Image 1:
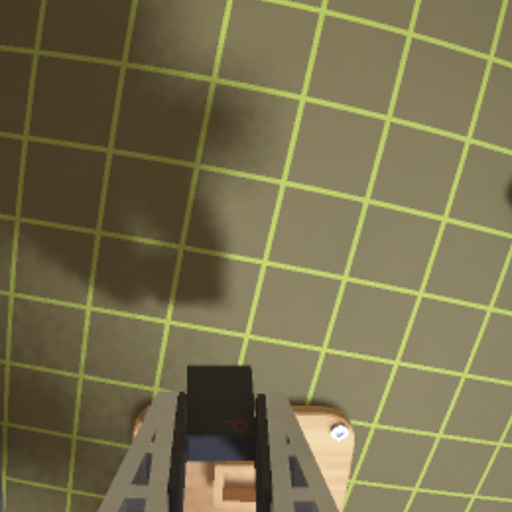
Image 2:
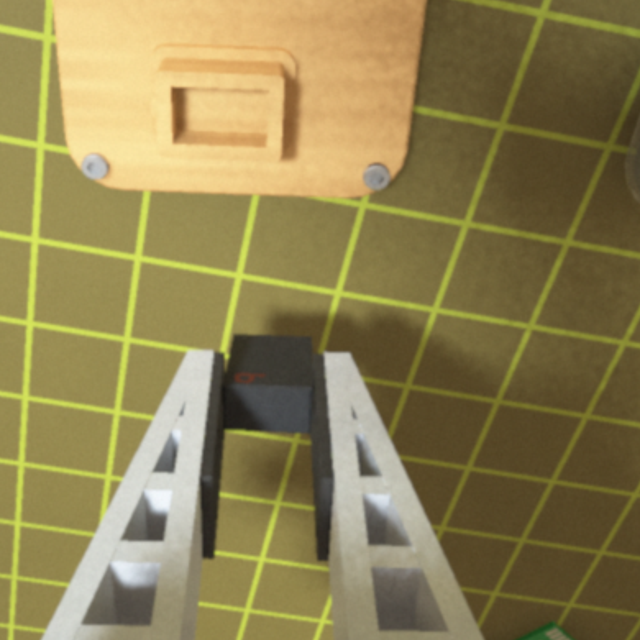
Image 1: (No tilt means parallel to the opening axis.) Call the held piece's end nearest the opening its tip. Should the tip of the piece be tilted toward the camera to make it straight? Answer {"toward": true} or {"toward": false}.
{"toward": false}

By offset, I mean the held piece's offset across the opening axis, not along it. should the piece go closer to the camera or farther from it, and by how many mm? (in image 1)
farther from the camera, 43.7 mm

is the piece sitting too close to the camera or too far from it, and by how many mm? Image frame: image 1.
too close to the camera, 43.7 mm

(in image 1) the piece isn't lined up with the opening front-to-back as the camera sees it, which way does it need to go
back, away from the camera

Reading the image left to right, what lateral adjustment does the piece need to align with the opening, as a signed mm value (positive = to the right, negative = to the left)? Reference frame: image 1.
+7.9 mm

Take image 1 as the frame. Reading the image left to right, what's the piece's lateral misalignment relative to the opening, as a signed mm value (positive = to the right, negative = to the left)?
-7.9 mm
